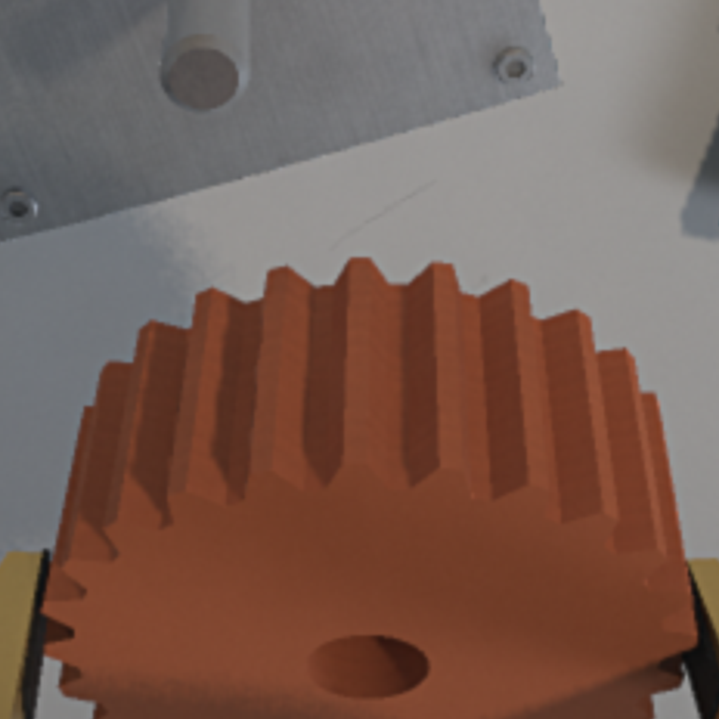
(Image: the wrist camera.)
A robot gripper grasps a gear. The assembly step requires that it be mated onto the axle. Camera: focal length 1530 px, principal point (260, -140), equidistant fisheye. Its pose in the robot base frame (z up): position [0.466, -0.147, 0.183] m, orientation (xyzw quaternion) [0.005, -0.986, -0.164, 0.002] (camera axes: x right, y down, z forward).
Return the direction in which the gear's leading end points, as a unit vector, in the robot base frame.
[-0.06, -0.14, -0.99]
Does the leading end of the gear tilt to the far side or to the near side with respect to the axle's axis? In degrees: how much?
Near side, 8°
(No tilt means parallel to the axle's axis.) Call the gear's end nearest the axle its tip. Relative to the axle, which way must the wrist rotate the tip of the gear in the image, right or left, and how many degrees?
Left, 4 degrees
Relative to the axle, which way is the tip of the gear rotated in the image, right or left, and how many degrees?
Right, 4 degrees
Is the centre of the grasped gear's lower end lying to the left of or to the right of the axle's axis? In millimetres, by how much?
Right, 15 mm
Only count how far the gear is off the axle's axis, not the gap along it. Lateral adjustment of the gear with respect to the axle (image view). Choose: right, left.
Left
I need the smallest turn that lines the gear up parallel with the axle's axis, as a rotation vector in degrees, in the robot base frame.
[8, -4, 0]
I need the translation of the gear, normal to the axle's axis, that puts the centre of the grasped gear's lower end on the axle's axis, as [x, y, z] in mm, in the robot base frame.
[15.2, -19.1, 0.0]
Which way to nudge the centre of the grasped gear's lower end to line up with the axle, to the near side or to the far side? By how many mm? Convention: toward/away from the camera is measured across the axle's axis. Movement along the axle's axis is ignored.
Near side, 20 mm
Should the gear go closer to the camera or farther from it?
Closer
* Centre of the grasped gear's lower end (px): (371, 471)
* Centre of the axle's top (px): (203, 78)
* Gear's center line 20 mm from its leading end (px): (367, 663)
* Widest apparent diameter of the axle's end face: 70 px
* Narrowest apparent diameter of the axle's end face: 62 px
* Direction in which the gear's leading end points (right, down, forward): [0.06, -0.46, 0.89]
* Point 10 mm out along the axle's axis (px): (200, 127)
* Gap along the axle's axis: 37 mm
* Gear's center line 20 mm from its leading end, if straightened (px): (387, 641)
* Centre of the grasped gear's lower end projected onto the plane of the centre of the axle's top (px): (349, 240)
